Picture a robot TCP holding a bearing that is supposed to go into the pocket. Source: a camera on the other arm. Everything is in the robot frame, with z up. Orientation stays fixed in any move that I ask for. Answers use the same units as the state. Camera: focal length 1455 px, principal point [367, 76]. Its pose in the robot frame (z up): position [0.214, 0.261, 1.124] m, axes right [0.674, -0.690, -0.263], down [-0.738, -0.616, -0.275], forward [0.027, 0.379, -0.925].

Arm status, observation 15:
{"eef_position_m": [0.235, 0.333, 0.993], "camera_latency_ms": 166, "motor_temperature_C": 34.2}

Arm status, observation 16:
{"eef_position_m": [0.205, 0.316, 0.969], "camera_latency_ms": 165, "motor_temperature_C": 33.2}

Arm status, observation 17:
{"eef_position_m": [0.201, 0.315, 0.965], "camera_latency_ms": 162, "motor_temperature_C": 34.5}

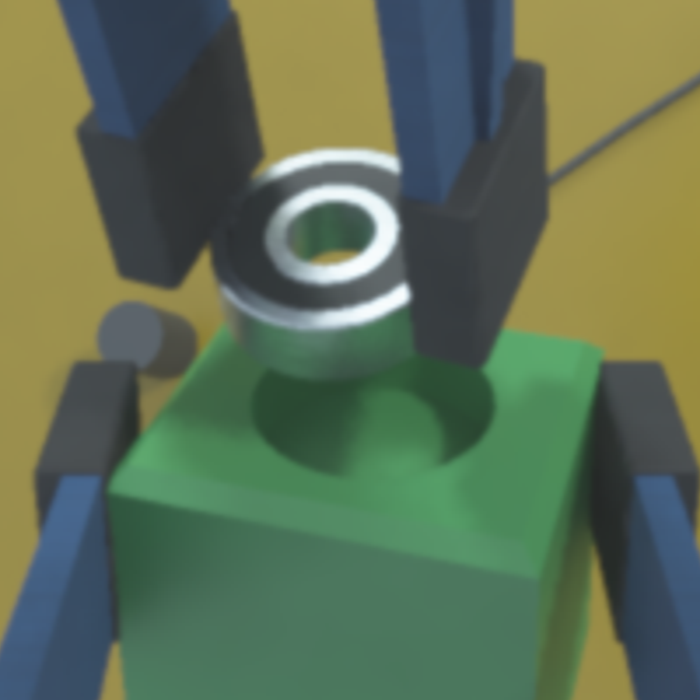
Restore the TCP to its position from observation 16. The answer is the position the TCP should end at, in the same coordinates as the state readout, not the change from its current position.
[0.205, 0.316, 0.969]
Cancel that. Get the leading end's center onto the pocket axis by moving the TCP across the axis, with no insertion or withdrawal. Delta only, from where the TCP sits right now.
[0.001, -0.006, 0.003]
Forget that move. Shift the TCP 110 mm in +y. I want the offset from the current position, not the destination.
[0.000, 0.110, 0.000]
